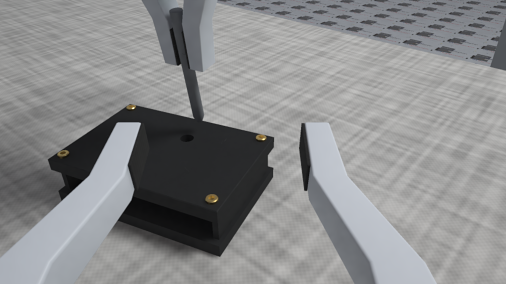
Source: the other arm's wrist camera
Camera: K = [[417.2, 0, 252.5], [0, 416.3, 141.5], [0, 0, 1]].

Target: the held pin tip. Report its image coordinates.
(199, 120)
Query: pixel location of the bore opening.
(187, 138)
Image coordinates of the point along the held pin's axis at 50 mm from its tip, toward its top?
(181, 37)
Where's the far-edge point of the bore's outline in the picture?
(186, 134)
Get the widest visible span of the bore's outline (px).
14 px
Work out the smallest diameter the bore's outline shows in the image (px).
7 px
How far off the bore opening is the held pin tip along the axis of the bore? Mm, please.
7 mm
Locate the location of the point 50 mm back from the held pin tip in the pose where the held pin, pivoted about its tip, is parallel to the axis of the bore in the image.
(192, 31)
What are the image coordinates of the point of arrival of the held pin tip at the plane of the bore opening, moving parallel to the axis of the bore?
(200, 131)
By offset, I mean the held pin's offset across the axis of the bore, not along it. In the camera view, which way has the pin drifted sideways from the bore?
To the right
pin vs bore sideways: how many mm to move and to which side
8 mm, left
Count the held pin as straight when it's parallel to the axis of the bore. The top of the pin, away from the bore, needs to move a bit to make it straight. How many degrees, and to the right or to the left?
5.9° to the right
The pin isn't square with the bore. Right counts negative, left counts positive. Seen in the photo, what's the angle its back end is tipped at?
5.9°
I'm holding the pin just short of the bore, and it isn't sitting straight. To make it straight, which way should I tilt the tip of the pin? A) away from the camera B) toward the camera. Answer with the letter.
B
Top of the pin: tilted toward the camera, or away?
Toward
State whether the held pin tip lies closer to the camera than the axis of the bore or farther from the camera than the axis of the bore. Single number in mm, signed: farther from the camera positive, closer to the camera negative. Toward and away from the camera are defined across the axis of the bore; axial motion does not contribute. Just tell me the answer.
6
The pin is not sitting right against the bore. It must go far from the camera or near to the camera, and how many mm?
Near to the camera, by 6 mm.
